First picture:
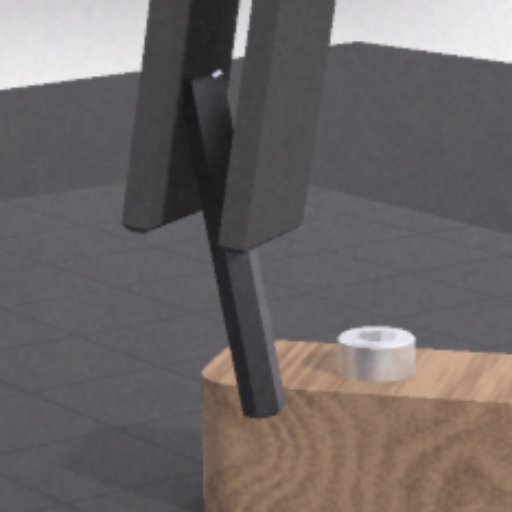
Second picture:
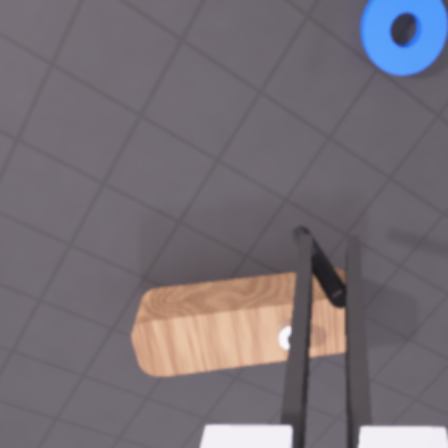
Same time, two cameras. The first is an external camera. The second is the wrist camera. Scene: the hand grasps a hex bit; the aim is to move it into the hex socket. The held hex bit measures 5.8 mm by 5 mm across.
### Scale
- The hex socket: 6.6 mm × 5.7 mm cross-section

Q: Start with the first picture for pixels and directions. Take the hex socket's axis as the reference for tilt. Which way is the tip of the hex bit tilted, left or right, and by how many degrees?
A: Right, 10 degrees

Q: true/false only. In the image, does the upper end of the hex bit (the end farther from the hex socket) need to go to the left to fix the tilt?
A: false

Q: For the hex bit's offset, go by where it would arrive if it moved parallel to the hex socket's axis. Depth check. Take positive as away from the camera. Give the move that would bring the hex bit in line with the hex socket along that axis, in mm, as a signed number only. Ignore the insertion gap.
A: +40

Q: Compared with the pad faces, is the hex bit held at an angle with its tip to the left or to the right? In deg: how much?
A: right, 17°

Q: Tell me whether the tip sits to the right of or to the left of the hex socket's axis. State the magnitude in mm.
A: left, 15 mm

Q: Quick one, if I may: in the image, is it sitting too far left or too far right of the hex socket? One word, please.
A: left
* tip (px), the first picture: (265, 412)
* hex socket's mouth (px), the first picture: (376, 335)
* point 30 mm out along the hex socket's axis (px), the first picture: (377, 127)
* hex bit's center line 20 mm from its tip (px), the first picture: (235, 261)
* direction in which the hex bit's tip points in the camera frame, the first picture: [0.17, 0.91, 0.37]
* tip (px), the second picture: (299, 233)
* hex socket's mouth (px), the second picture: (294, 339)
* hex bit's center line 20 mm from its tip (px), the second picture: (316, 260)
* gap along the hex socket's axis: 1 mm
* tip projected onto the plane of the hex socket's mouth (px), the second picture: (299, 232)
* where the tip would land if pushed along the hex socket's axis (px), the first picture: (265, 416)
